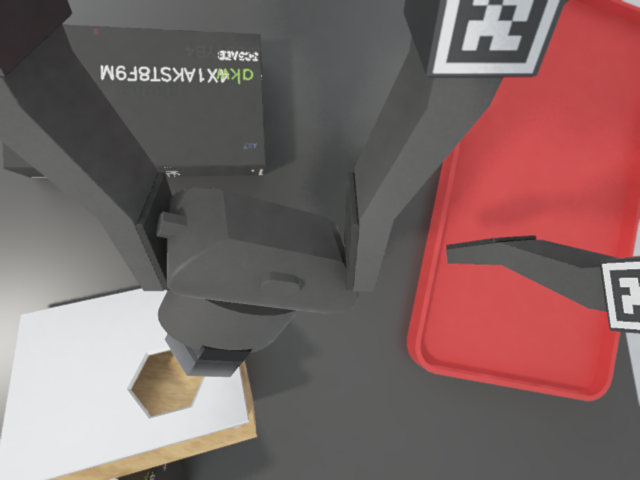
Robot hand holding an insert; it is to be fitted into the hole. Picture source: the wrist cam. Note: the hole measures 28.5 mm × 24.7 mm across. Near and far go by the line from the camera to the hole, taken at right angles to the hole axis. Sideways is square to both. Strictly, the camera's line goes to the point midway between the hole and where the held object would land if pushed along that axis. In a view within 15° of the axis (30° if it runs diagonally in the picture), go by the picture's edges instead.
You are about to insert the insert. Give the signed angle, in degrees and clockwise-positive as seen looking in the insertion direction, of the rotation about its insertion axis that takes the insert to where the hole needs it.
-4°

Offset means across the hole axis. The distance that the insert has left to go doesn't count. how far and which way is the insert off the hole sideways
16.4 mm right

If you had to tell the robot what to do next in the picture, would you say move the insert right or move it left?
I'd say move it left.

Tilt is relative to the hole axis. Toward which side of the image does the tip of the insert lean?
Left

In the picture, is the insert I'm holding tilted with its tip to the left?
Yes
